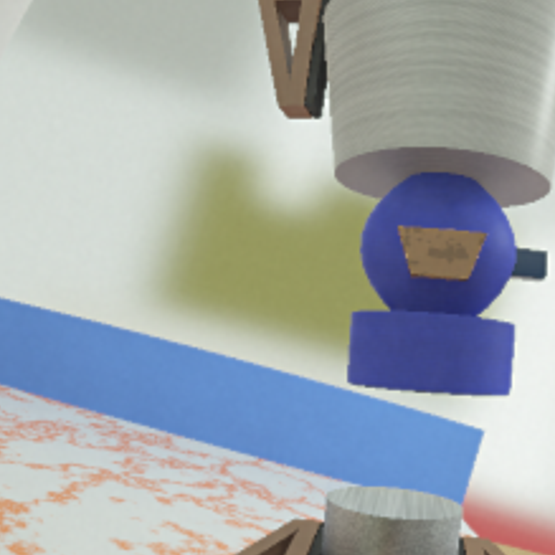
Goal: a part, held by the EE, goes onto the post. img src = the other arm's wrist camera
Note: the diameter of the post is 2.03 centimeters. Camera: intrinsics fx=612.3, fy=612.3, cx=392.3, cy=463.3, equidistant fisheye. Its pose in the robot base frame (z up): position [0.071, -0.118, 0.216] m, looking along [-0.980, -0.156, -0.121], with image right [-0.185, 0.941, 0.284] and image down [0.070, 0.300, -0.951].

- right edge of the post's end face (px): [462, 508]
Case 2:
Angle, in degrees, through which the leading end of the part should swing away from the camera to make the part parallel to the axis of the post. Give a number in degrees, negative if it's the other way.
-1
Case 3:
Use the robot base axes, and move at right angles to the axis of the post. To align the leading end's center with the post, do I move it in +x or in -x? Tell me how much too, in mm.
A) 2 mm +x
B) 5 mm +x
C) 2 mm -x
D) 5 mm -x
B
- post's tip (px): [394, 501]
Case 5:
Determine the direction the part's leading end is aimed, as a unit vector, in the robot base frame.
[-0.09, 0.20, -0.97]
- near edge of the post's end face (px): [391, 517]
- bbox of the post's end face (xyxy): [326, 486, 462, 519]
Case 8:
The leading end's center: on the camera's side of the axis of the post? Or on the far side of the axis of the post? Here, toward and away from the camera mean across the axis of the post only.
far side
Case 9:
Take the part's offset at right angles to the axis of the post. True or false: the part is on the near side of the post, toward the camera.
False
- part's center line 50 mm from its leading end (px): [448, 79]
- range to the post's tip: 9.0 cm
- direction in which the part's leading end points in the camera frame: [-0.07, 0.98, 0.18]
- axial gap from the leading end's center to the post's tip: 17 mm
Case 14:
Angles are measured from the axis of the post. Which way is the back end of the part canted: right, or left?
It's canted left.
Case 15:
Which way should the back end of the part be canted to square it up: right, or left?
It should be canted right.
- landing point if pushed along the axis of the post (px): [416, 497]
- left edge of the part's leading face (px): [347, 383]
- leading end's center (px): [428, 388]
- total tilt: 2°
